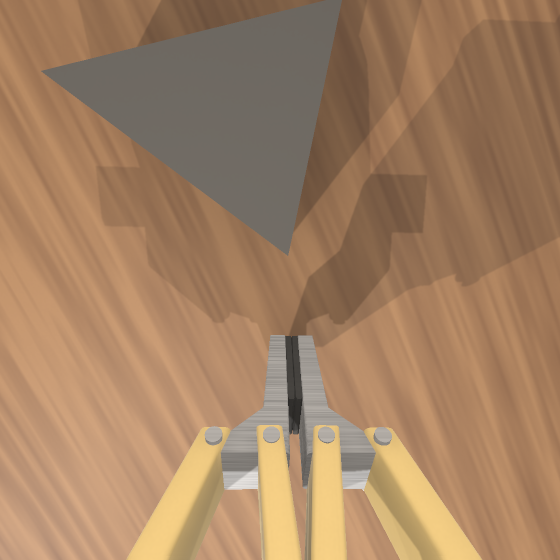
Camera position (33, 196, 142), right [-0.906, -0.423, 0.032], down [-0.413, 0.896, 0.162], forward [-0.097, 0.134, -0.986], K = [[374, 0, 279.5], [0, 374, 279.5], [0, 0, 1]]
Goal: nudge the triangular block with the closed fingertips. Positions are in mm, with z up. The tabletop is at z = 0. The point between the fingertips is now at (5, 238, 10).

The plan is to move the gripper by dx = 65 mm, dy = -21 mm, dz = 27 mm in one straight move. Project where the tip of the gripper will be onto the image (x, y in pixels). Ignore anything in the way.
(113, 229)

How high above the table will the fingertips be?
37 mm

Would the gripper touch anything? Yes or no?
No

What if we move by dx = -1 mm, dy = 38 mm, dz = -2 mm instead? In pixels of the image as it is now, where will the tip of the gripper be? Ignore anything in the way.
(250, 436)

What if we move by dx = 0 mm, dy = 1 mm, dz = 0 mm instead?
(288, 357)

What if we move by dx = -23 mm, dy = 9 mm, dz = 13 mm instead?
(341, 414)

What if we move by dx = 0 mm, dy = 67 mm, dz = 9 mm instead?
(214, 520)

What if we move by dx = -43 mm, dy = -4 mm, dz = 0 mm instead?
(396, 389)
